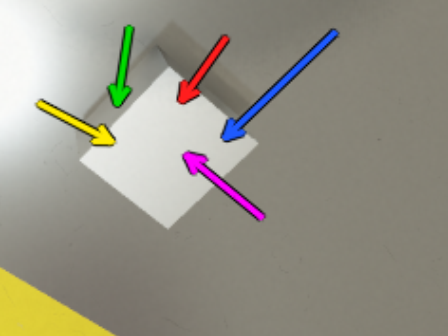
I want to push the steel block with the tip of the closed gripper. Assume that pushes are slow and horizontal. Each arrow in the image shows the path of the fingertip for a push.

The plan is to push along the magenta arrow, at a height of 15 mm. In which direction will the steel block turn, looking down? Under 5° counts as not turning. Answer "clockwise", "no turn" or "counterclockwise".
no turn
